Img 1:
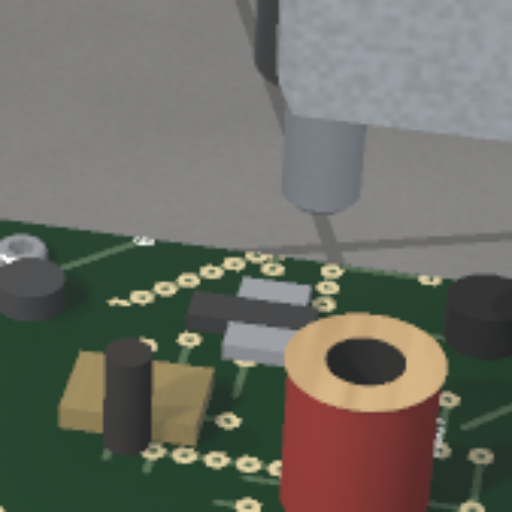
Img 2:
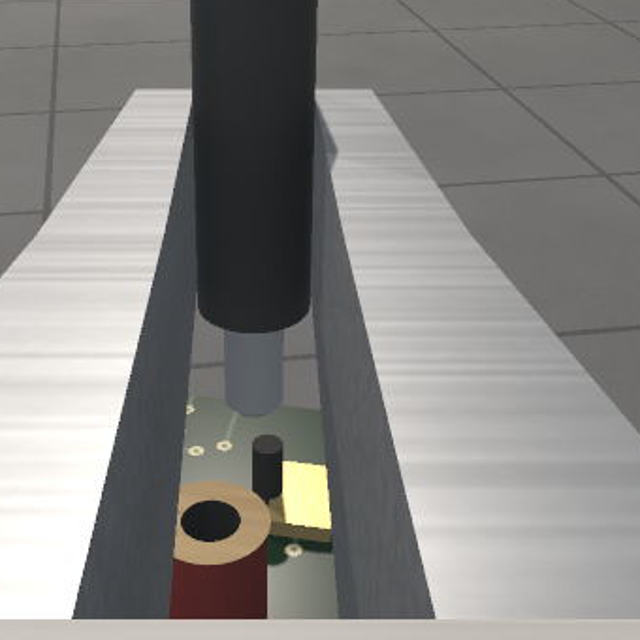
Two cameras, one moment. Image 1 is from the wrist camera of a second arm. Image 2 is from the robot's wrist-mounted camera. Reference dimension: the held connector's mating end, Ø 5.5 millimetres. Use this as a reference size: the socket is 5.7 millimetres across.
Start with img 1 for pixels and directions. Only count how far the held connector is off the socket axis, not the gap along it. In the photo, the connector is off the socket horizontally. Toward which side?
The left side
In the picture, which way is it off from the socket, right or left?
left
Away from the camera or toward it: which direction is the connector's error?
Away from the camera.
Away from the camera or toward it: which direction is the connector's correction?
Toward the camera.
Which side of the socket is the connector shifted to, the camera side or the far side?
The far side, 3.7 mm.
